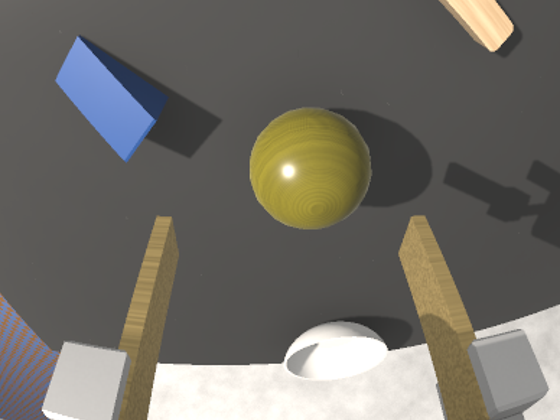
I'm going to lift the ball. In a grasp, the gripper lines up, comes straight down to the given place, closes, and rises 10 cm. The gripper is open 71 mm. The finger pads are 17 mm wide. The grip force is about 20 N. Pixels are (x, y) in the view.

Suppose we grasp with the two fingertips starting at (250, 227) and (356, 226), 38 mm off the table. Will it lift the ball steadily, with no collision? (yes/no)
no
